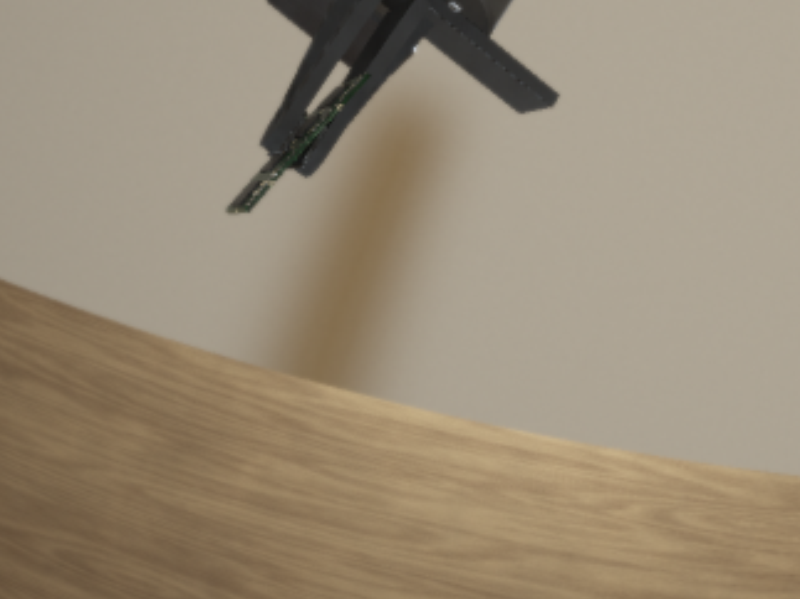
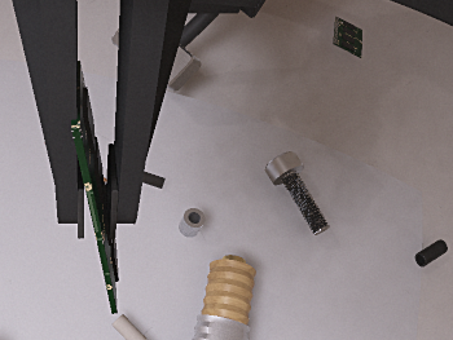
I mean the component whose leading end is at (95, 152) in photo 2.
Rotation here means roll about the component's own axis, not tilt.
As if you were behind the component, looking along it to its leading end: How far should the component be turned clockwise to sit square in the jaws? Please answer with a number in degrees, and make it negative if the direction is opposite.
10
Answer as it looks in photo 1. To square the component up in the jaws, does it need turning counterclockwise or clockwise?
Counterclockwise
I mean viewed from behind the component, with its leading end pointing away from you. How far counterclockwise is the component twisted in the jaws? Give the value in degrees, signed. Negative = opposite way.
10
